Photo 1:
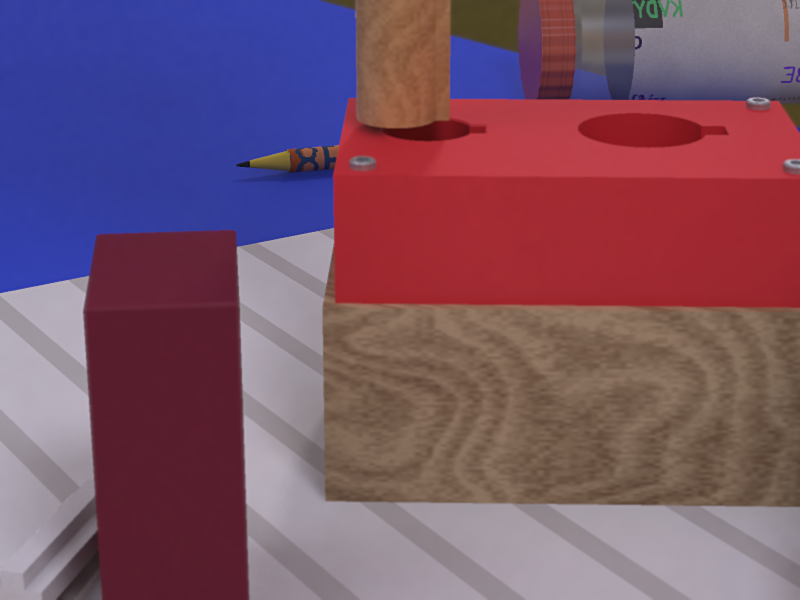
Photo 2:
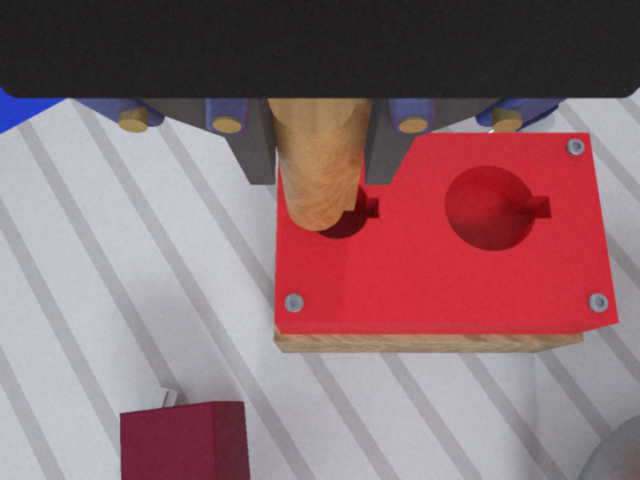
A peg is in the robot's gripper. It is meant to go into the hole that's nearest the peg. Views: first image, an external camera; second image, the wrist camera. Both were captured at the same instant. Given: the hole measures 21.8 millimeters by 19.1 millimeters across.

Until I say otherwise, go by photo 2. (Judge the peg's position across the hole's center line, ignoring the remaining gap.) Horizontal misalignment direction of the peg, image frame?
left

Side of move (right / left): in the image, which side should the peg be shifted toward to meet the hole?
Right
